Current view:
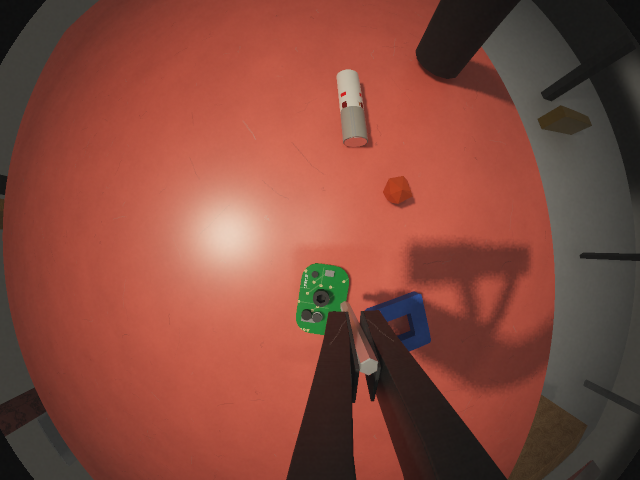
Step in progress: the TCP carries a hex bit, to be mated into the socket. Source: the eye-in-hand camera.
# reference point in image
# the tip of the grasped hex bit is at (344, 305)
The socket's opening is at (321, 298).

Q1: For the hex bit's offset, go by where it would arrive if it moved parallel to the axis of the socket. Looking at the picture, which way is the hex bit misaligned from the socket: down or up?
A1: Up
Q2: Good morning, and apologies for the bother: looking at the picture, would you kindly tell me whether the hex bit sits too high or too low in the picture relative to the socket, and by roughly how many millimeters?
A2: Too high, by 1.6 mm
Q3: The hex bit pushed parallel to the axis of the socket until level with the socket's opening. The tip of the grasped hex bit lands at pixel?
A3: (341, 296)
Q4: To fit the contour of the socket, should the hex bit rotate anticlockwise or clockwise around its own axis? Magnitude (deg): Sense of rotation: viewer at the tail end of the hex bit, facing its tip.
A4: Hard to tell from this view: probably between 31.0° clockwise and 3.0° clockwise. I'd look again from closer, or from another side.
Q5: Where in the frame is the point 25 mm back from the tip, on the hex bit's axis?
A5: (350, 319)
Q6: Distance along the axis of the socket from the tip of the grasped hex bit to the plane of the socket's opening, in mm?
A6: Hard to tell from nearly end-on: about 19 to 35 mm. A look from the side would settle it.
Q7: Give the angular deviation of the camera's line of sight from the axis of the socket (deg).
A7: 12.8
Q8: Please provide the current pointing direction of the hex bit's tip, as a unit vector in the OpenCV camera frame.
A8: [-0.02, 0.00, 1.00]
